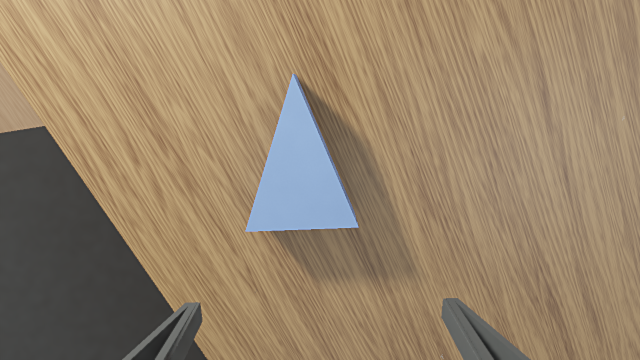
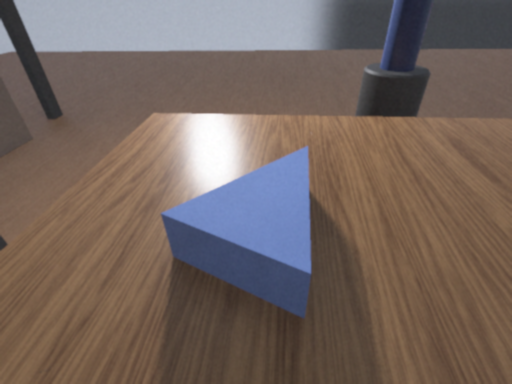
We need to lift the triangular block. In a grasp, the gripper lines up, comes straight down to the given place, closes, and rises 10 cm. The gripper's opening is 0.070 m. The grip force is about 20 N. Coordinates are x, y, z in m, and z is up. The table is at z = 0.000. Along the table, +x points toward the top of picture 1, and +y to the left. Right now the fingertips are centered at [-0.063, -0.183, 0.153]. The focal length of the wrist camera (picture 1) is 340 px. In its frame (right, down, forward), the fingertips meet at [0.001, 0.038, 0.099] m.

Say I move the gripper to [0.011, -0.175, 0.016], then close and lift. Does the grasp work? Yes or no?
No

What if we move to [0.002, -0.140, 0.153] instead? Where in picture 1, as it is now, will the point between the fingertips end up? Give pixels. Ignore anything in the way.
[140, 73]

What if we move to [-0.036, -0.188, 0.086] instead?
[330, 164]

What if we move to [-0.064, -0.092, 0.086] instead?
[130, 222]

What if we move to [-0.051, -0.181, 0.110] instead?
[315, 214]
